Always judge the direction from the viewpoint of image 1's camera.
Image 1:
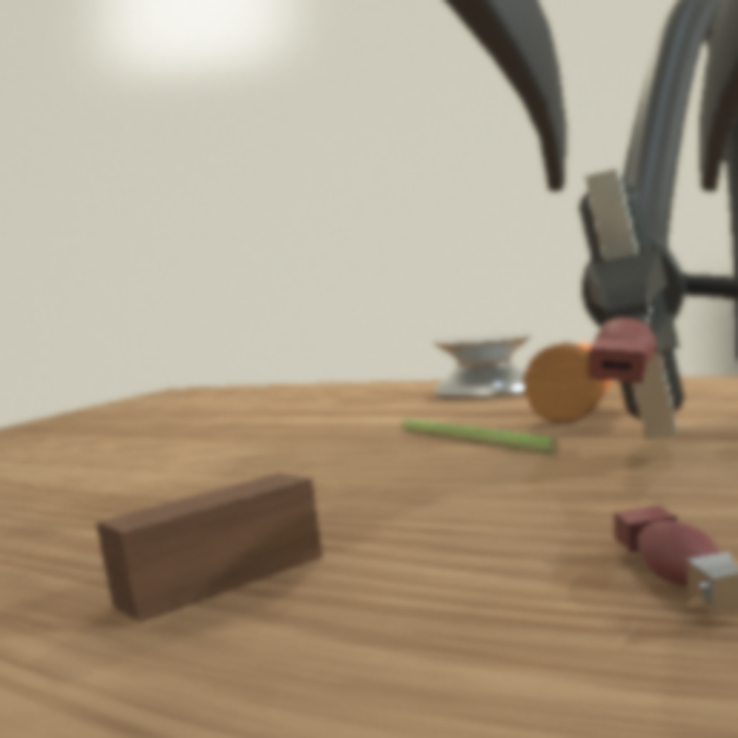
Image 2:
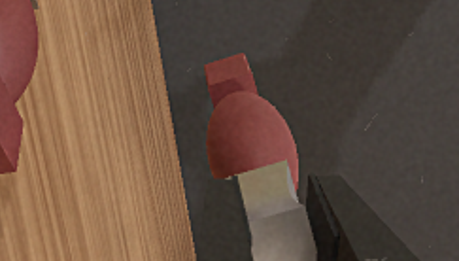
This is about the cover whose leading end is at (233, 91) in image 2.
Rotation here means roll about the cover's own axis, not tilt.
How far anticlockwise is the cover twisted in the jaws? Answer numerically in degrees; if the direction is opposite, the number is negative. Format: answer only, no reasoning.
-17
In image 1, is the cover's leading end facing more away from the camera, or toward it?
toward
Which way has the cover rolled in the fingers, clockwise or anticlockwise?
clockwise
